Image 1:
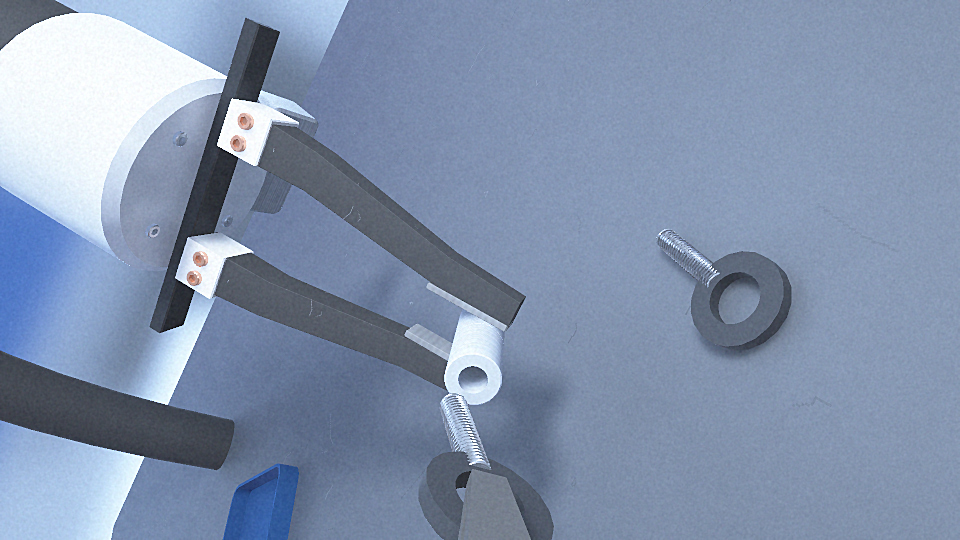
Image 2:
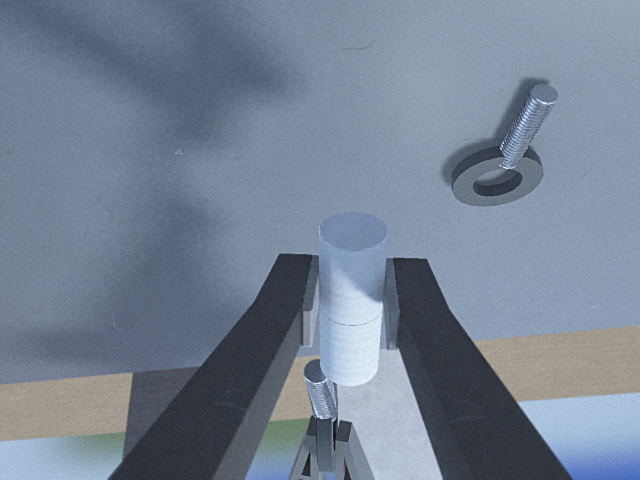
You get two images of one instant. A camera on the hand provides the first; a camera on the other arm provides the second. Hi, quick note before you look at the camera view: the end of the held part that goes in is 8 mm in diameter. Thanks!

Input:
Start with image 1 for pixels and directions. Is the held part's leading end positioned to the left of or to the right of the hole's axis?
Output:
left
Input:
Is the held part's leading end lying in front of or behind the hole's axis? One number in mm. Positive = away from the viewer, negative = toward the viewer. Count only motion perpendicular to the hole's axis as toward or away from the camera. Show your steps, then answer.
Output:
Image 1: tip at (453, 404), hole at (473, 379)
Image 2: tip at (316, 370), hole at (348, 363)
Let g be the gap along the axis, d the offset away from image 1's camera, and s the offset to the right in image 1
s ≈ -4.4 mm
In image 1 it looks 7.7 mm out along the axis: 0.46 g + 0.89 d + 0.03 s = 7.7
In image 2 it looks 2.4 mm out along the axis: 0.67 g - 0.19 d - 0.72 s = 2.4
Solving: g = 1.2 mm, d = 8.2 mm
Final answer: 8.2
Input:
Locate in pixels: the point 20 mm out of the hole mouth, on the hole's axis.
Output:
(467, 416)
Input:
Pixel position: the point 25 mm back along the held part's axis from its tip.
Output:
(470, 458)
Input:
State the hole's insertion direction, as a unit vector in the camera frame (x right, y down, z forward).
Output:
[0.06, -0.28, 0.96]
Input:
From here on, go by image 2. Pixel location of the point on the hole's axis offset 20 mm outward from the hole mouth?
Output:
(347, 408)
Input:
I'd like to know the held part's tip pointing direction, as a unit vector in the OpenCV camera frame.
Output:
[-0.09, -0.63, -0.77]
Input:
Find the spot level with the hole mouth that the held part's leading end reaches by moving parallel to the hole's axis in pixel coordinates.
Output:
(316, 368)
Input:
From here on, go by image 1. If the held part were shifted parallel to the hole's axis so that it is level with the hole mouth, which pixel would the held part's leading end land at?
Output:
(453, 402)
